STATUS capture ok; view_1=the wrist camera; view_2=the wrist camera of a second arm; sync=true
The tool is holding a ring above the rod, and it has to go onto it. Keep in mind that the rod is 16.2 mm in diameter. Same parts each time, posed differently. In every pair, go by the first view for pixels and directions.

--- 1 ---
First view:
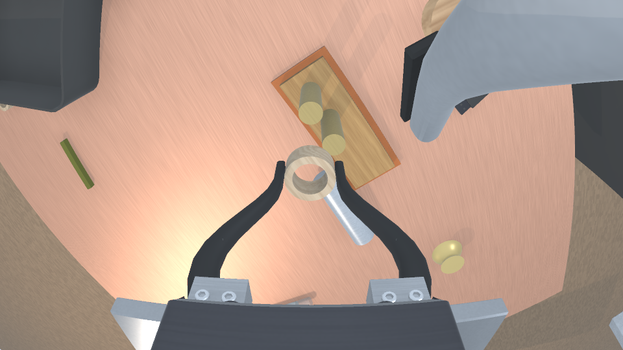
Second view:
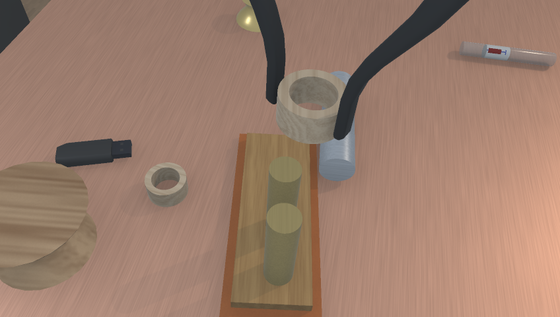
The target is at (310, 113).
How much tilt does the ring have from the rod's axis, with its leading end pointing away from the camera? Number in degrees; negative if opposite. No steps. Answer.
0.0
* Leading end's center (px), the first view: (310, 166)
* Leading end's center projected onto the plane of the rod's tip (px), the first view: (310, 127)

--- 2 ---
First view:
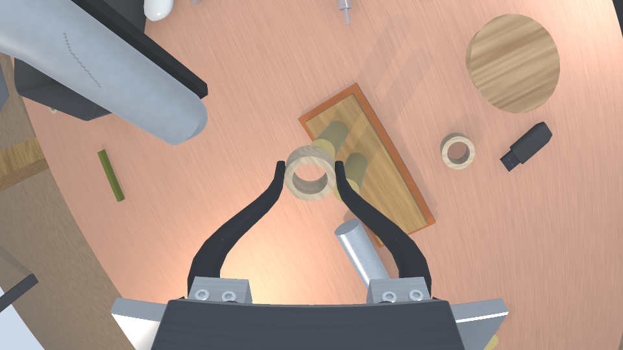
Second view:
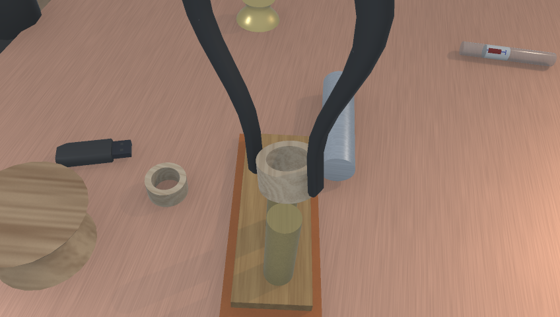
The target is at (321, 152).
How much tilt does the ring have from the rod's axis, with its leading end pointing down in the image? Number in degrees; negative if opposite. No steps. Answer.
-8.7
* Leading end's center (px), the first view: (310, 166)
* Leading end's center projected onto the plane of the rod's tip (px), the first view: (321, 152)

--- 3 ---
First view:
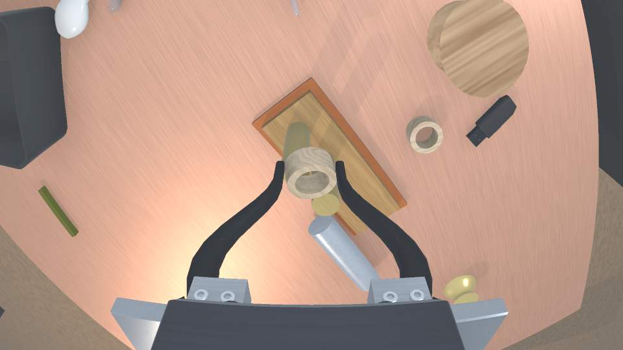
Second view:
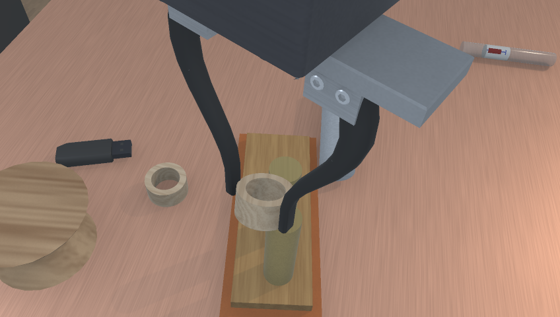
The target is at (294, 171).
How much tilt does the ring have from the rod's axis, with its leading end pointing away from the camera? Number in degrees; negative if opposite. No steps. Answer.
-17.3
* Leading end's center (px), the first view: (308, 164)
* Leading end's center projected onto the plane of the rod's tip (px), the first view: (308, 160)
